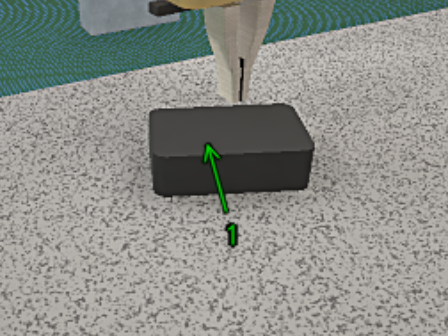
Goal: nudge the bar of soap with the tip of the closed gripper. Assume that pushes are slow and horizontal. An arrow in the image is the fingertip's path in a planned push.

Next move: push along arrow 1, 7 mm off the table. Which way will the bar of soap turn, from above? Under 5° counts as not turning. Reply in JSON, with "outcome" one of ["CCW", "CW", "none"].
{"outcome": "CW"}
